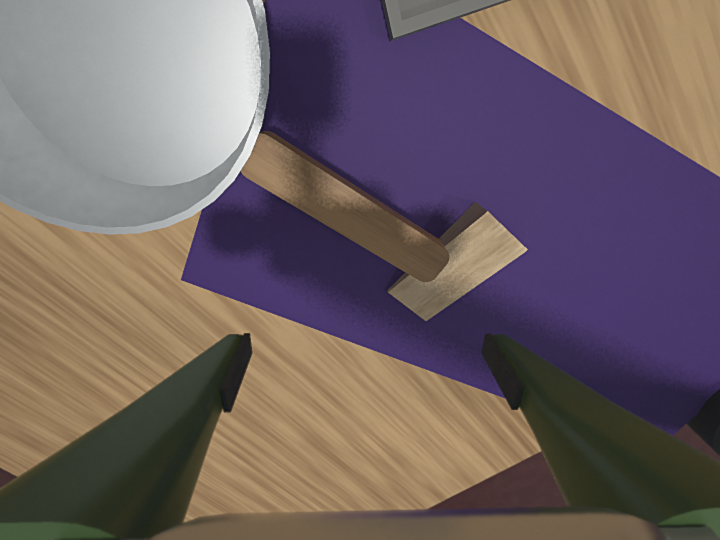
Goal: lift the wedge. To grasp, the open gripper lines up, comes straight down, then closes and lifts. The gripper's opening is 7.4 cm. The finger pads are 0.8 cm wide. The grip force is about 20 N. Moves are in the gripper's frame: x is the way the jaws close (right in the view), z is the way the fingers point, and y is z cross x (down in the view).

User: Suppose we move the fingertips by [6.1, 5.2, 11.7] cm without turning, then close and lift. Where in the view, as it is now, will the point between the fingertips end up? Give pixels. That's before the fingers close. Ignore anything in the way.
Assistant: [445, 300]

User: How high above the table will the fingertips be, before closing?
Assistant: 0.8 cm

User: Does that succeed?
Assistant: No.
